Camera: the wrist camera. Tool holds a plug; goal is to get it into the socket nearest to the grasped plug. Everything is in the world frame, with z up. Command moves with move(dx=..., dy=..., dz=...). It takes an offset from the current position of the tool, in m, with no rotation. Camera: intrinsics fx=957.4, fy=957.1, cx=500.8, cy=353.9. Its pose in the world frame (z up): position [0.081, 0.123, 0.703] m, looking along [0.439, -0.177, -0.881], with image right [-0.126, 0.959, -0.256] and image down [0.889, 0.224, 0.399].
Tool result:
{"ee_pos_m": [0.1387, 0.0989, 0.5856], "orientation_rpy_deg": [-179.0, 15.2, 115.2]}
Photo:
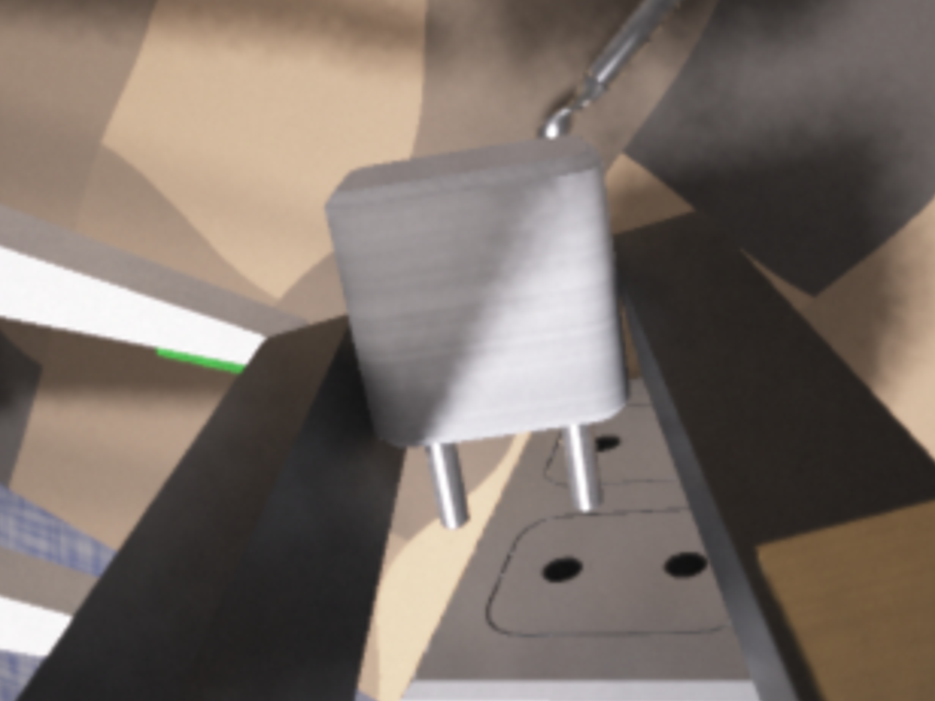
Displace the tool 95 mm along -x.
move(dx=-0.0950, dy=0.0000, dz=0.0000)

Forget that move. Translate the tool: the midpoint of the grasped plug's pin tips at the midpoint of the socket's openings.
move(dx=0.0103, dy=0.0153, dz=-0.0079)
